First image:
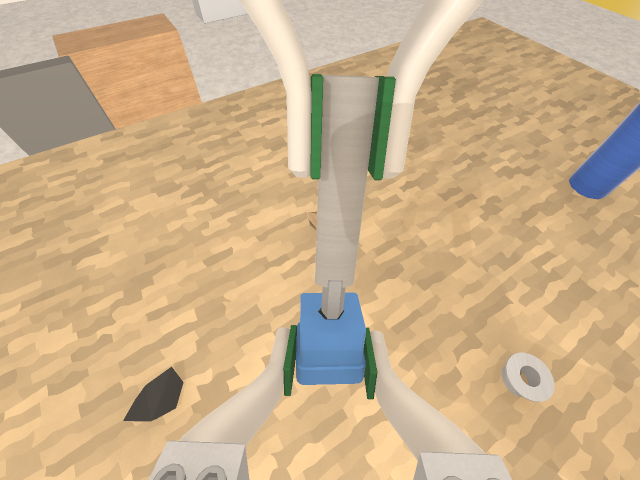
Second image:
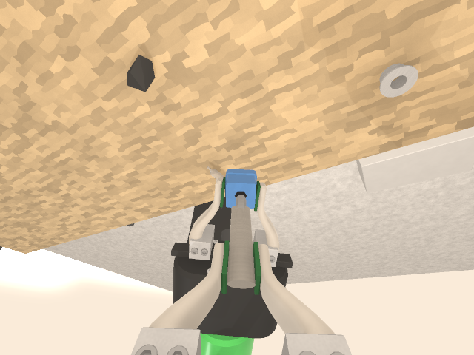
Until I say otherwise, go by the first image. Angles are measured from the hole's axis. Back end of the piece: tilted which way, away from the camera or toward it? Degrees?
Toward the camera, 3°
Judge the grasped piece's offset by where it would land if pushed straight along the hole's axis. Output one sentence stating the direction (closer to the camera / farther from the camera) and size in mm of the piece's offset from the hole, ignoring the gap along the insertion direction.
The piece is 1.3 mm closer to the camera.
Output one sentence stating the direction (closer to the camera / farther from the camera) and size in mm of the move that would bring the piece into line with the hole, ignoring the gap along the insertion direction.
Move it 1.3 mm farther from the camera.
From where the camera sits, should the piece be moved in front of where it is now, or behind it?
behind
